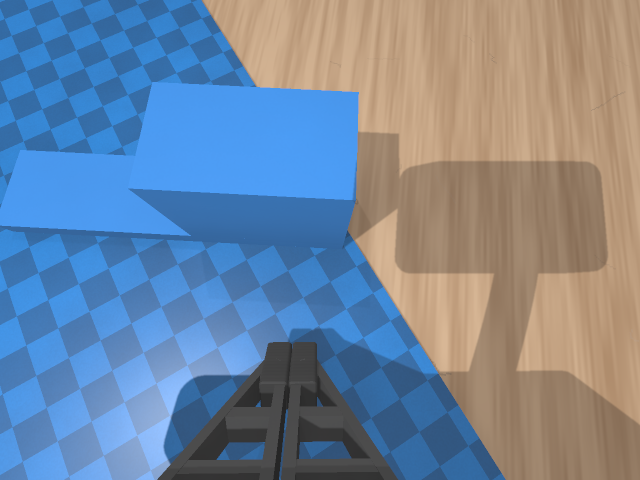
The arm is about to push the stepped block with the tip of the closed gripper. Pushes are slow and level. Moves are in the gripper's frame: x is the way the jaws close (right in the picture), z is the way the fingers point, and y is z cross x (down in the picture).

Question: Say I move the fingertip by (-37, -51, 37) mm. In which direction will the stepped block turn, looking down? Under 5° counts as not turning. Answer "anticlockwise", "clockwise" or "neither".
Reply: clockwise
